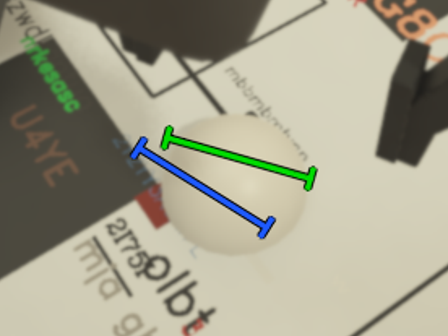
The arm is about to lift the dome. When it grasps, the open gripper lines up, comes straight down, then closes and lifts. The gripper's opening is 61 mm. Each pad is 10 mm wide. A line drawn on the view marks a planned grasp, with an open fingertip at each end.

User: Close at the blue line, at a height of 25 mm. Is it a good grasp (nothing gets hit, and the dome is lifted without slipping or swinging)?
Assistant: No
